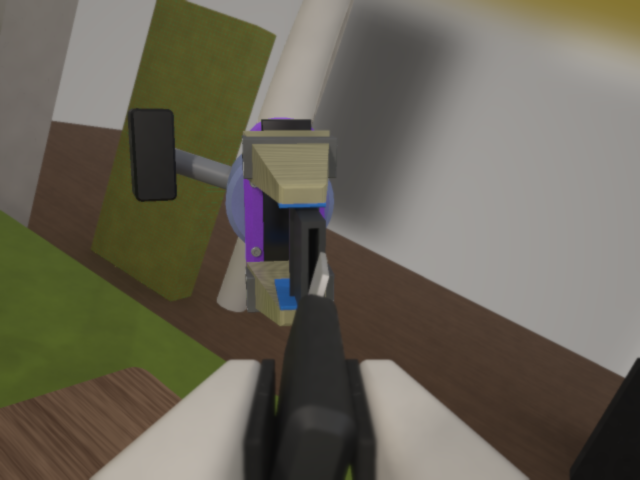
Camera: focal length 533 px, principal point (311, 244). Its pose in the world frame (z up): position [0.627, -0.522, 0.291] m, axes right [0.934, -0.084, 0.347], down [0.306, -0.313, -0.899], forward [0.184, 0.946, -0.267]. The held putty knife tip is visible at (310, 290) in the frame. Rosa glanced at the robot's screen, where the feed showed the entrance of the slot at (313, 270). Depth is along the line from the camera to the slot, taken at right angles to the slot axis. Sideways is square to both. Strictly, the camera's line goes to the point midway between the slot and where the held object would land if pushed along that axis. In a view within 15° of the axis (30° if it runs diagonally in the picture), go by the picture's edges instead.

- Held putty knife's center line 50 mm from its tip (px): (310, 347)
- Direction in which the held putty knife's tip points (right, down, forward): [0.00, -0.16, 0.99]
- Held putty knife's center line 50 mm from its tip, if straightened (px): (341, 373)
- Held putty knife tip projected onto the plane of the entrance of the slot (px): (303, 272)
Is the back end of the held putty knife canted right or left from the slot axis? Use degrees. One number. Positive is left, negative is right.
+5
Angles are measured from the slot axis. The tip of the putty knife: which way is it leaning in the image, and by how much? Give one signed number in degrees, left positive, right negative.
-5°
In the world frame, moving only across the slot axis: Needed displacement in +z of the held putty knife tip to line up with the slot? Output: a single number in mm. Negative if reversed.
+2
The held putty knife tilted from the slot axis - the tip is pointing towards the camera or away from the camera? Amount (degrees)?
Away, 10 deg
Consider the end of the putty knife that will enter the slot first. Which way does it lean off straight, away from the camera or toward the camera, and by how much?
Away from the camera, 10°
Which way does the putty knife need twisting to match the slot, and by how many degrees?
Counterclockwise, 15°
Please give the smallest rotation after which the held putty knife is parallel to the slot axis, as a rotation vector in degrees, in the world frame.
[4, 1, 10]
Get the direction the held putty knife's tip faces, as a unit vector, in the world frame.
[0.13, 0.98, -0.12]
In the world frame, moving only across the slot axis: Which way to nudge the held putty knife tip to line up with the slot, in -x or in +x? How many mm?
+x, 3 mm
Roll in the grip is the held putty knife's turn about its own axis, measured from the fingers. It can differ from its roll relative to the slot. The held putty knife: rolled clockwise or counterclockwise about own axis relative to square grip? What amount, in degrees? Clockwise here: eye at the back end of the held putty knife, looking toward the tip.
Clockwise, 15 deg
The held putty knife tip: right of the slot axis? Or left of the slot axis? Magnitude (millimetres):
Left, 3 mm
